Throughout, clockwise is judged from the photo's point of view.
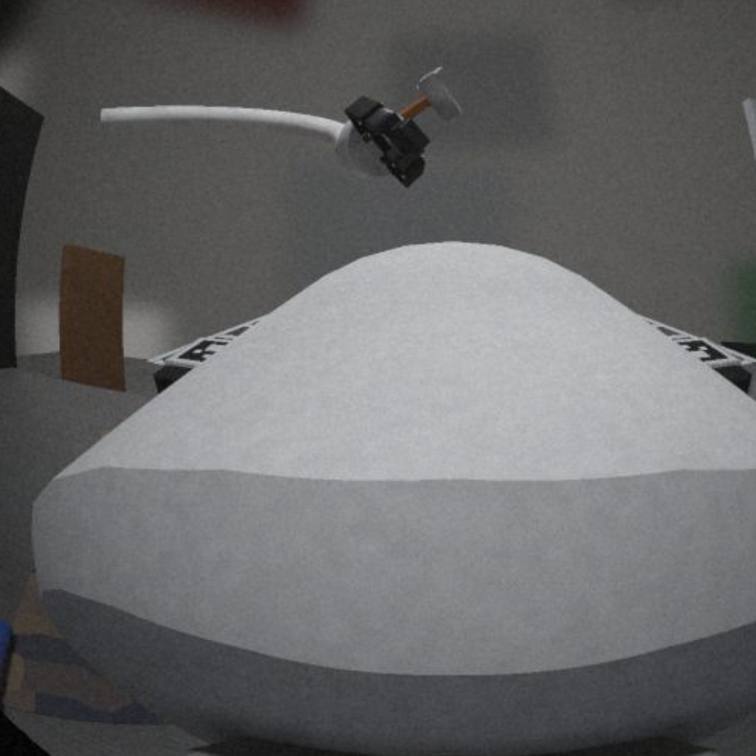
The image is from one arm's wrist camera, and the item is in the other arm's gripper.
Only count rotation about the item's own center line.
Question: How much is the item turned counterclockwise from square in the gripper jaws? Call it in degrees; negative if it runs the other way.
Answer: +4
